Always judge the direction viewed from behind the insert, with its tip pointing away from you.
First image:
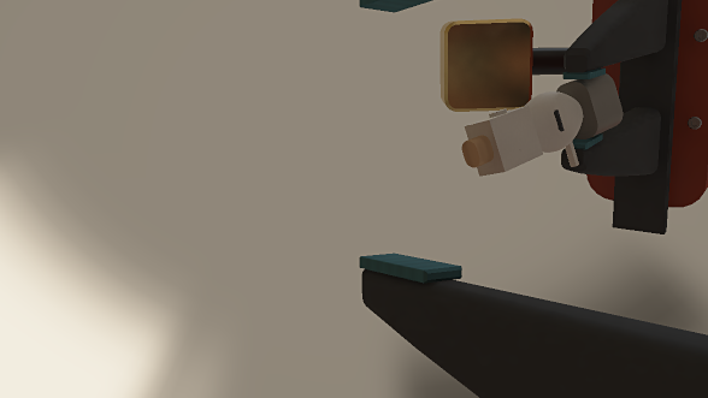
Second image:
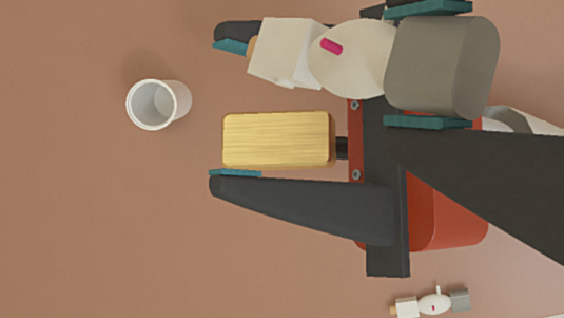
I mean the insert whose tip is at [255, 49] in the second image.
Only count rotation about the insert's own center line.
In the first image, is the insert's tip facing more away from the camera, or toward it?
toward
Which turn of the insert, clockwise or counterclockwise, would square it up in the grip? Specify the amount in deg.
counterclockwise, 17°
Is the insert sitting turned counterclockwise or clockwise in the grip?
clockwise
